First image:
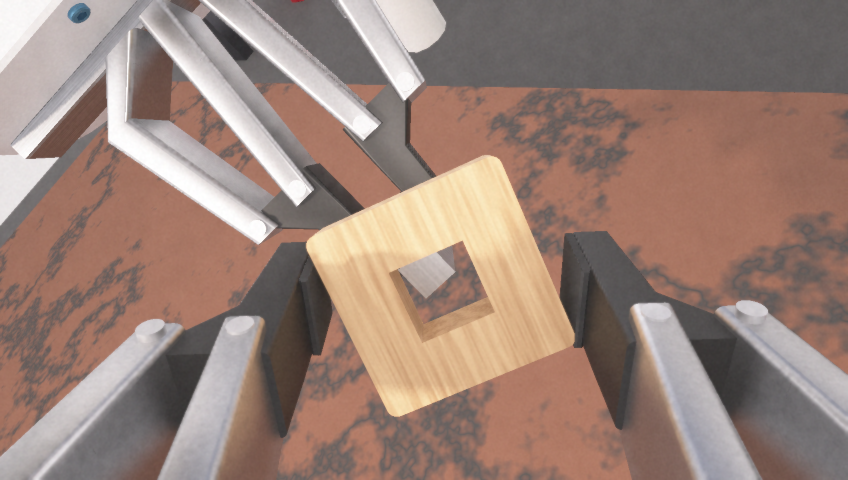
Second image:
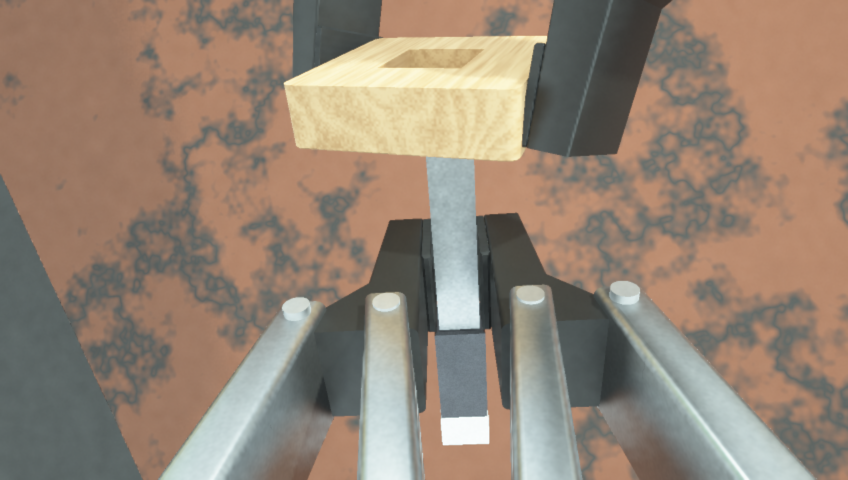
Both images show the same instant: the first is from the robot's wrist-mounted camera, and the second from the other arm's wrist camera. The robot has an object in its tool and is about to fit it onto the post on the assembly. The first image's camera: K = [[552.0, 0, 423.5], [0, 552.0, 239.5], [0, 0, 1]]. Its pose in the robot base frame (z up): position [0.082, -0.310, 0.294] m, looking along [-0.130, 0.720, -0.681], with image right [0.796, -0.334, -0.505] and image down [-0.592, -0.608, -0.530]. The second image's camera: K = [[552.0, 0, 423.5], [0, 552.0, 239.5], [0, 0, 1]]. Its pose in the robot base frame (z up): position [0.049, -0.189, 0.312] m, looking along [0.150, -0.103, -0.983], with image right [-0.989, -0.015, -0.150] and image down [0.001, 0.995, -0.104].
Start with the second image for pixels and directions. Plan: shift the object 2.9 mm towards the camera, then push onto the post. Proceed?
No. Roll the object 19 degrees counterclockwise, as seen from its back end. Then make that move, and guide it straight on.
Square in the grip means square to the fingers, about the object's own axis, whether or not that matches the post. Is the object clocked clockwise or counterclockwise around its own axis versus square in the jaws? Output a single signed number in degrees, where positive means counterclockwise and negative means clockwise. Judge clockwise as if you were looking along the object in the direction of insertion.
+22
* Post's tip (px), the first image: (426, 271)
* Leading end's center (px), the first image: (441, 278)
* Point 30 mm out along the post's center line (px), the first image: (423, 309)
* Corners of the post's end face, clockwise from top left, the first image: (397, 270), (427, 242), (455, 271), (425, 298)
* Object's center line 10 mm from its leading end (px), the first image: (441, 290)
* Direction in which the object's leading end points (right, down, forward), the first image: [0.03, -0.18, 0.98]
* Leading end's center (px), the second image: (436, 117)
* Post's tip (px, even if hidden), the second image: (449, 143)
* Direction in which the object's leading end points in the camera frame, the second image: [0.07, 0.87, 0.49]
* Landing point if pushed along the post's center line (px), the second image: (438, 139)
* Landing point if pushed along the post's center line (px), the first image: (441, 273)
